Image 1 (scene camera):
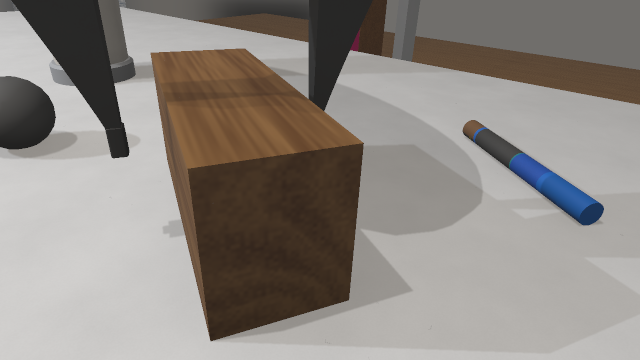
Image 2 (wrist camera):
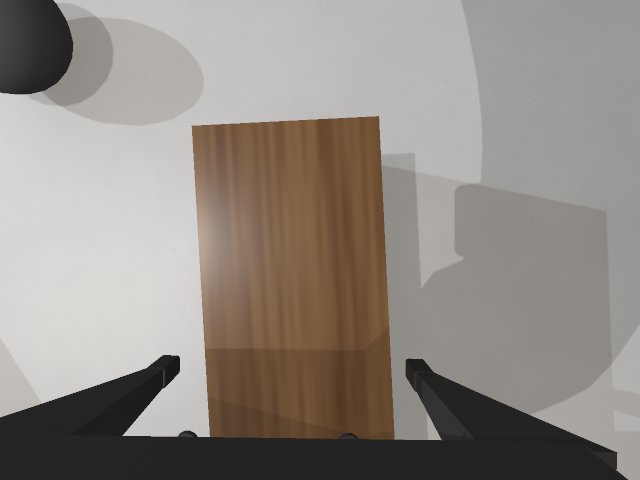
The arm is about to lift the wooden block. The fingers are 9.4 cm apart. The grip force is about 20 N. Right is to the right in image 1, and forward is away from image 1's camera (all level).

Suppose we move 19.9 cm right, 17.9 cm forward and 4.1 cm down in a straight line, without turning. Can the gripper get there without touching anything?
No
